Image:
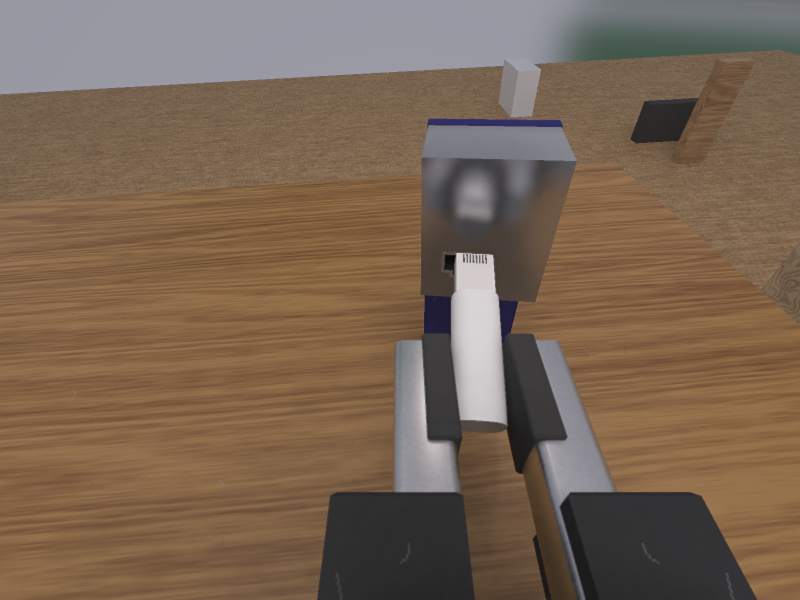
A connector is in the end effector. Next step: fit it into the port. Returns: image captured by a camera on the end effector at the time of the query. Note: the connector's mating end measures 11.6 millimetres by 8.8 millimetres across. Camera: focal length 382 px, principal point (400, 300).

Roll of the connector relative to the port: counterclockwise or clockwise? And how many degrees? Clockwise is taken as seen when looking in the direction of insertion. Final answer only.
3 degrees clockwise
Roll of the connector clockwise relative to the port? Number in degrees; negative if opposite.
3
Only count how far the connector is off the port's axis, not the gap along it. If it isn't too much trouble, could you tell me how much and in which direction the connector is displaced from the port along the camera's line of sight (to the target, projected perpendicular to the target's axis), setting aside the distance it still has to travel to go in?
9.4 mm toward the camera
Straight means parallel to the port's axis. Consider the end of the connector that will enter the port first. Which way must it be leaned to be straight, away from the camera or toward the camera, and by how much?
Away from the camera, 14°
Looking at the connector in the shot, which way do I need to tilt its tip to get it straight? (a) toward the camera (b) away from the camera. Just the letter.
b
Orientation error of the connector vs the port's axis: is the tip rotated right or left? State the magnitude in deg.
1 degree left
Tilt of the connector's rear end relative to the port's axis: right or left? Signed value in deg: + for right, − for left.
1
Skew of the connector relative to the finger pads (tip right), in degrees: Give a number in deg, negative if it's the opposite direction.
4
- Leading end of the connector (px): (473, 259)
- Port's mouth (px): (461, 263)
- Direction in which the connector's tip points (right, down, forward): [0.08, -0.84, 0.54]
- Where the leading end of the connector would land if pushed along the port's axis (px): (473, 241)
